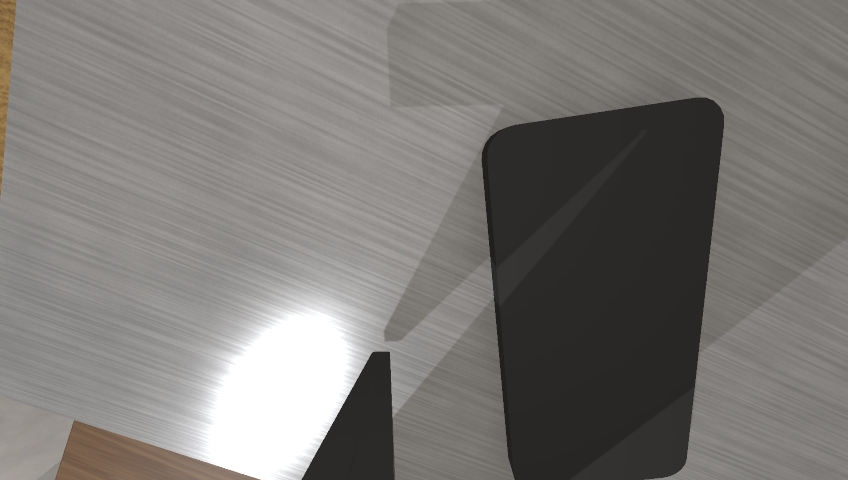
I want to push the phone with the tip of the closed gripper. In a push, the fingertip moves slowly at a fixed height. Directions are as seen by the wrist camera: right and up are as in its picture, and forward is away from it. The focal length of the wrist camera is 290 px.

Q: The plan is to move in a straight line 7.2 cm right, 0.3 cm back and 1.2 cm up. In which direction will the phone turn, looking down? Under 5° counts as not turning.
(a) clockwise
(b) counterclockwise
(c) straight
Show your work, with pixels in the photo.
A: The push goes from [381, 355] to [558, 328].
In the photo, it goes mostly right.
The center of mass is at [594, 324].
The push's line passes through the center of mass.
Pushing right, through the center of mass, slides it with almost no turn.
Answer: c

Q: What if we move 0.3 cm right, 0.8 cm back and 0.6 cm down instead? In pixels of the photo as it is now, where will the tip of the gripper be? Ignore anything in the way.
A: [386, 378]
